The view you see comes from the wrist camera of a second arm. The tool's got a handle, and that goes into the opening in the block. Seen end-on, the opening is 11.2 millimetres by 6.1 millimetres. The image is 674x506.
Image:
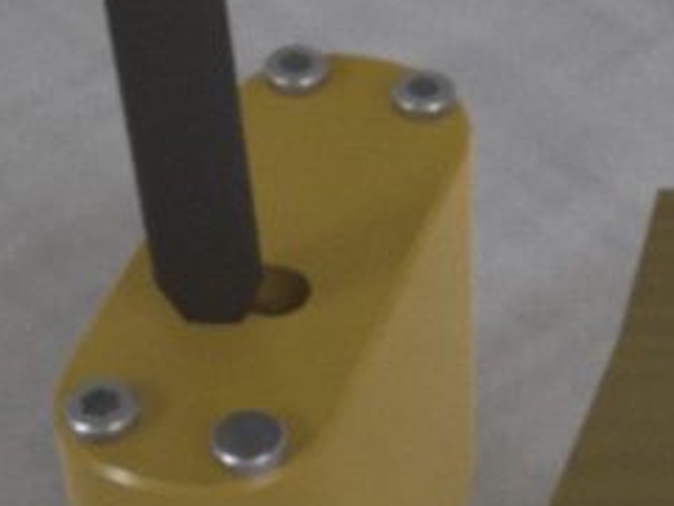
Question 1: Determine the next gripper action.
Swing the handle's top 2.9° closer to the camera, pivoting on its leading end. Turn it 10.9° clockwise, as seen from its top. Shift the handle 3 mm right and 3 mm farther from the camera. Then guide it straight in.
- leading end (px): [214, 314]
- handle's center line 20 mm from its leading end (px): [183, 116]
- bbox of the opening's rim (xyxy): [178, 254, 311, 316]
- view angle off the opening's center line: 46.9°
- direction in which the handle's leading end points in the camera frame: [-0.01, 0.73, 0.68]
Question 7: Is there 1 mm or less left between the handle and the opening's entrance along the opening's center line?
yes
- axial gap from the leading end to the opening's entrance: 0 mm
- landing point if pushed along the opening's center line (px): [214, 317]
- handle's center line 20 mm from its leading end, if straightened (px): [192, 123]
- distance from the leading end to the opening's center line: 4 mm
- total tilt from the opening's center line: 3.3°
